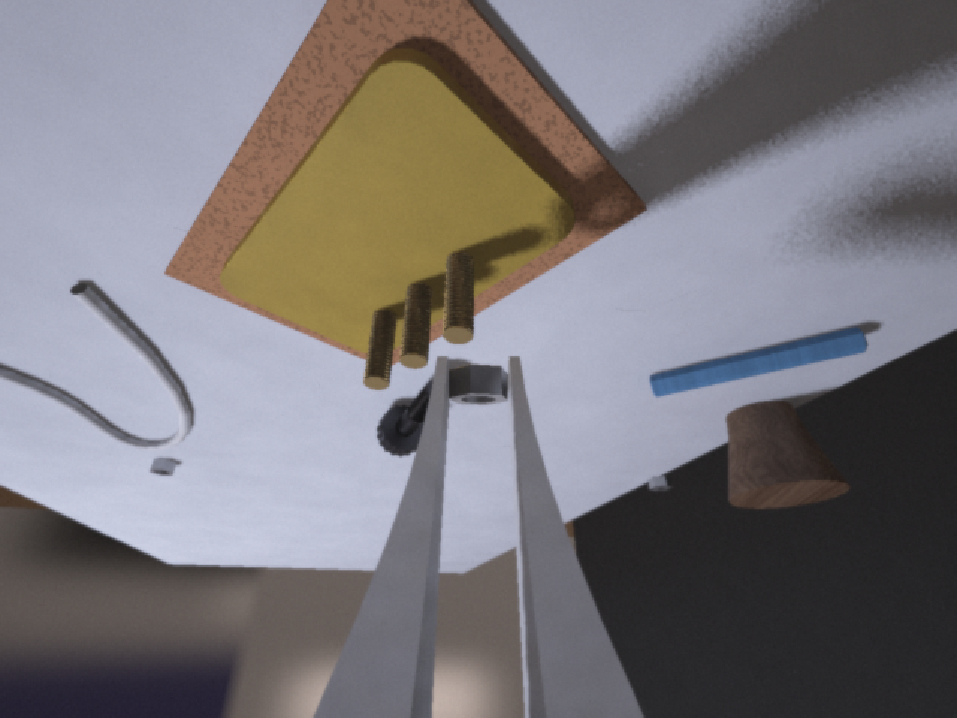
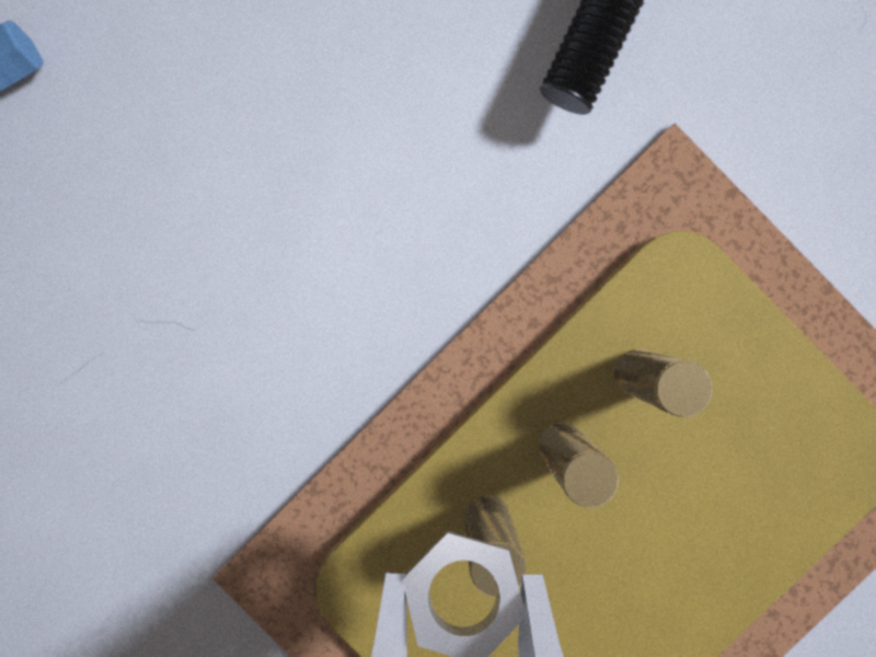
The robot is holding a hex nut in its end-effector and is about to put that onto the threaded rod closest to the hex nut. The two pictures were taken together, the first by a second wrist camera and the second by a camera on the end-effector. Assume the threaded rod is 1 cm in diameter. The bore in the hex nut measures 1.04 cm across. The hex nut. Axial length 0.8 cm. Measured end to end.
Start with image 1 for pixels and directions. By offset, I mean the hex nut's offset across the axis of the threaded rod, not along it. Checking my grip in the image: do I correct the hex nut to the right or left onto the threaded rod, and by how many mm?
Left, 6.4 mm
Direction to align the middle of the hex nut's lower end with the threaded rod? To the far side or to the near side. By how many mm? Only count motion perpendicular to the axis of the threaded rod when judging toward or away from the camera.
0.9 mm to the near side
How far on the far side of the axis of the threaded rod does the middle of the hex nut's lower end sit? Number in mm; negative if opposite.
0.9
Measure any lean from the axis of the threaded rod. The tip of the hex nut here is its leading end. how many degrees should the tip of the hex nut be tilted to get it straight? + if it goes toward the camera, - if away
-15°
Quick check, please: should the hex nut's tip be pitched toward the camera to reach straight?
No
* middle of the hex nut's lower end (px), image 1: [478, 371]
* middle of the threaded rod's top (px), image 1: [458, 336]
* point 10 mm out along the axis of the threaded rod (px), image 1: [457, 364]
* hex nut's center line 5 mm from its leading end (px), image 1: [478, 388]
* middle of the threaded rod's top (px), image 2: [497, 570]
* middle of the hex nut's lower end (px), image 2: [462, 591]
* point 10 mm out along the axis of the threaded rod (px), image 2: [502, 593]
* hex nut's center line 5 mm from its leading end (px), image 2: [463, 594]
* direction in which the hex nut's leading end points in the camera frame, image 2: [0.01, 0.23, 0.97]
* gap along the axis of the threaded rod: 12.1 mm
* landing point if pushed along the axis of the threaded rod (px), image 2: [460, 563]
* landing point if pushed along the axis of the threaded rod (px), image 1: [478, 338]
